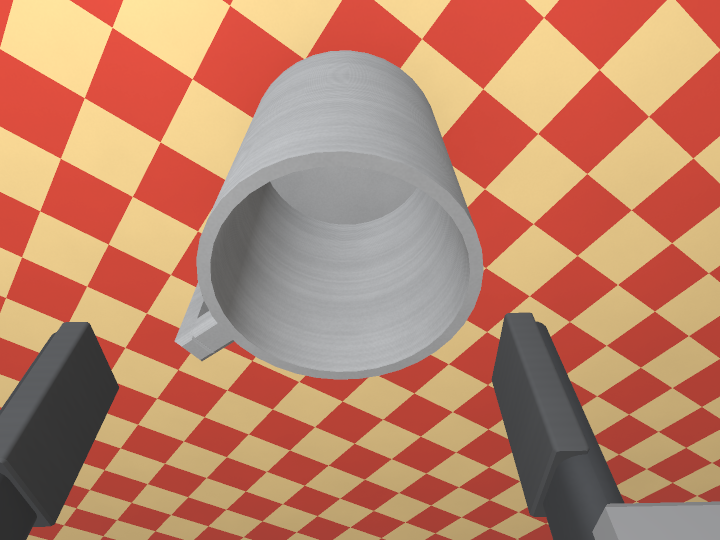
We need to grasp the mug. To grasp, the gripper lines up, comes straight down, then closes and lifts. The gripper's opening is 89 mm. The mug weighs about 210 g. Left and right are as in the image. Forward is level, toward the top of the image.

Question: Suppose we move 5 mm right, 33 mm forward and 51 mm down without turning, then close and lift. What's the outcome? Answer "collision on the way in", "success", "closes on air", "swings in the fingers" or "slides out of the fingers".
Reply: slides out of the fingers
